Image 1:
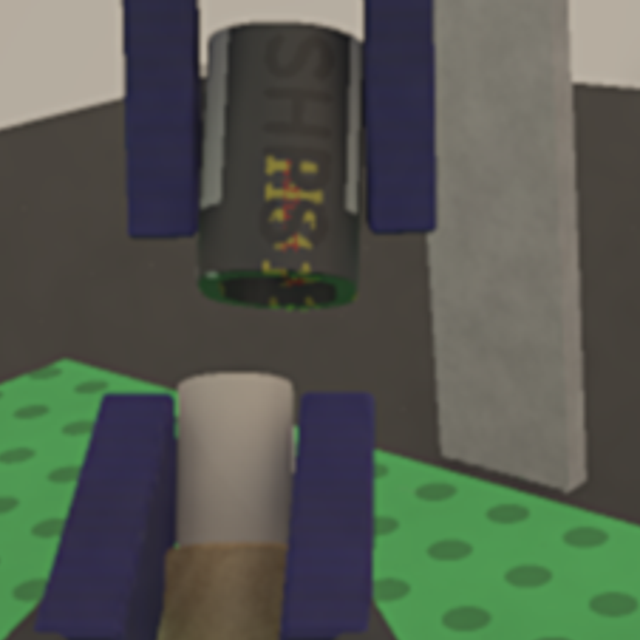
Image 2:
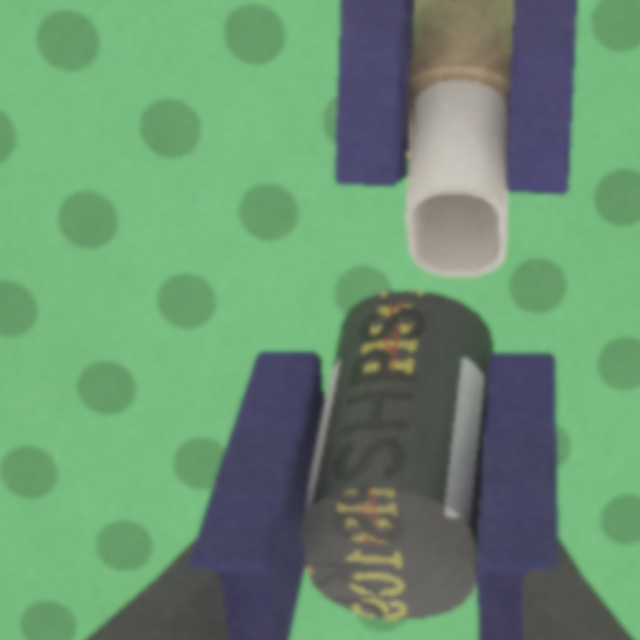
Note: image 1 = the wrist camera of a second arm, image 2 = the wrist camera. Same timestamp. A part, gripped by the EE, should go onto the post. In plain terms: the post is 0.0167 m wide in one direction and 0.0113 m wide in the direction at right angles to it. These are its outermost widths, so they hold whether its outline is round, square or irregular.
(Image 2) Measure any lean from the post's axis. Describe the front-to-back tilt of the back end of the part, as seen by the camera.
Leaning toward the camera

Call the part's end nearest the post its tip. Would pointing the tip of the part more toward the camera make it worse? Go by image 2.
No

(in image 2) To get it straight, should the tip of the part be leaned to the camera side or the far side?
Lean it 8° to the camera side.

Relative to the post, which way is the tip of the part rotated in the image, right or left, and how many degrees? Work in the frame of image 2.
Right, 4 degrees

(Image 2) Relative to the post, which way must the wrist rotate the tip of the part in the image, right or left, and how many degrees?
Left, 4 degrees

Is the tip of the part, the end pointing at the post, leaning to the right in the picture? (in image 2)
Yes

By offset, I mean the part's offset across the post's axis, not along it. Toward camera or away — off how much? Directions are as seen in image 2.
6.5 mm away from the camera.

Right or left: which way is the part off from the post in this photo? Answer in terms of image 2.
It's off to the left.
